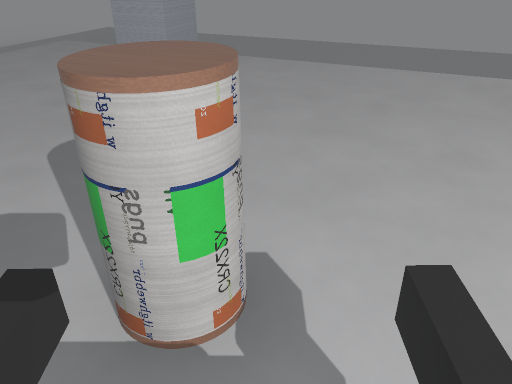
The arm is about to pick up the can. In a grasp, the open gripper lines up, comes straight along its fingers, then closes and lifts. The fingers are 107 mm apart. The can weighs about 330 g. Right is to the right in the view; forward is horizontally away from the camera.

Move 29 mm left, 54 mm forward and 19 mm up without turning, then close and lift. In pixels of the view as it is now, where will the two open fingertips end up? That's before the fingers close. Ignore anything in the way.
(33, 166) and (294, 163)

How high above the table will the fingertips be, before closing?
80 mm

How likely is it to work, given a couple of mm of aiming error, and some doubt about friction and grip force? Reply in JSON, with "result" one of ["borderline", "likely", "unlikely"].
{"result": "likely"}

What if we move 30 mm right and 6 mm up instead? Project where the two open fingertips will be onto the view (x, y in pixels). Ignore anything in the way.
(154, 277) and (499, 274)

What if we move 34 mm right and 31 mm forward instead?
(184, 236) and (464, 233)

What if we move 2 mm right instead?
(69, 292) and (404, 289)

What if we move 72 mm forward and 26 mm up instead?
(115, 134) and (358, 131)

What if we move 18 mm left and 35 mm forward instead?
(54, 231) and (326, 229)

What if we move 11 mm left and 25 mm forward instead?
(61, 245) and (348, 243)
